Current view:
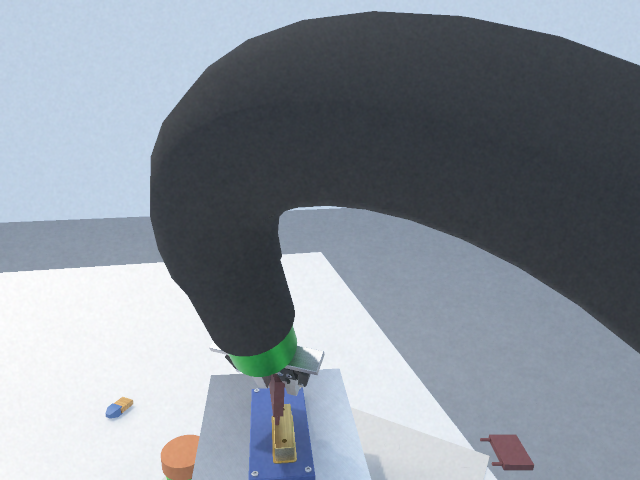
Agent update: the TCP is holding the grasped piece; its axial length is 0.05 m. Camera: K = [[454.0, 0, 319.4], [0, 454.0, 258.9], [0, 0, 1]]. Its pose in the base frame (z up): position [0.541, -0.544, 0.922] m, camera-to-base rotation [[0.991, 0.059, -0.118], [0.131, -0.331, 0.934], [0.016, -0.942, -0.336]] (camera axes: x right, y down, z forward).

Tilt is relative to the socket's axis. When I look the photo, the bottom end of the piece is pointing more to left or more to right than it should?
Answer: left

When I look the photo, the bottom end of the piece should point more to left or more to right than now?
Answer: right

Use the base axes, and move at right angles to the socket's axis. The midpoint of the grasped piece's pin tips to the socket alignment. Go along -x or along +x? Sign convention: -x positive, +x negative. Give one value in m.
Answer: -0.0122

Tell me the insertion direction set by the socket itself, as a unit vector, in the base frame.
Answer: [0.00, 0.00, -1.00]

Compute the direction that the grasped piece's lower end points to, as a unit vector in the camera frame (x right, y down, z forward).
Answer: [-0.07, 0.93, 0.36]

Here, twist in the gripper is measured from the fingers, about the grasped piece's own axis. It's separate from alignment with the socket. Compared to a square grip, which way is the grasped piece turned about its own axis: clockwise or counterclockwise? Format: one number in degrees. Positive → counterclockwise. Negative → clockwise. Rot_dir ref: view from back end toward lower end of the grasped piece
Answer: 30

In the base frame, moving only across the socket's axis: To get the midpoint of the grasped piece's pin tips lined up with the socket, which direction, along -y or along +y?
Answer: -y

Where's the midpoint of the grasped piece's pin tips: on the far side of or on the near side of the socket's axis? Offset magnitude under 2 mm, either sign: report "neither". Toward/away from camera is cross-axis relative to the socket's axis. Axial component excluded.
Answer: Far side

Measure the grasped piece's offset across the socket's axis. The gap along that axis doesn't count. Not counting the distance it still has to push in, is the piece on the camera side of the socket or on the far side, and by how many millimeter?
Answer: On the far side, 21.5 mm.

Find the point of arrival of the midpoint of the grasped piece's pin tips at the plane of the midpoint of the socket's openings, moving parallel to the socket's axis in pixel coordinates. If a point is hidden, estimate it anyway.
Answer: (275, 409)

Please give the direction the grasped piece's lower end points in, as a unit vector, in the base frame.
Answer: [-0.06, 0.01, -1.00]

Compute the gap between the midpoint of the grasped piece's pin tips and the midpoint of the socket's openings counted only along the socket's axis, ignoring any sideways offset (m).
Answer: 0.0009

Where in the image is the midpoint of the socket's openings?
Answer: (283, 424)

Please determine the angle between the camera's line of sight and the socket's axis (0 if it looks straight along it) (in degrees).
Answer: 50

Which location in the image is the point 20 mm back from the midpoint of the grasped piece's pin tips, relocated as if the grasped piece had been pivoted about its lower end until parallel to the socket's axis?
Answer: (274, 391)

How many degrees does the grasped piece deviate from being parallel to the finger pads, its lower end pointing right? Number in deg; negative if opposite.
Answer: -3

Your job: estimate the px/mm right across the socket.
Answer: 1.1

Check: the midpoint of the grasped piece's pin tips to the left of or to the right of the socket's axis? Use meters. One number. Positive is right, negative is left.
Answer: -0.0075

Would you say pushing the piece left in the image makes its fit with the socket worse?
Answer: Yes

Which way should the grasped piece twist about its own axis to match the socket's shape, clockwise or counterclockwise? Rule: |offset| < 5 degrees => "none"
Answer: none

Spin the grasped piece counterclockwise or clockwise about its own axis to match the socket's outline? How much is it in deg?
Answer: 4 degrees clockwise
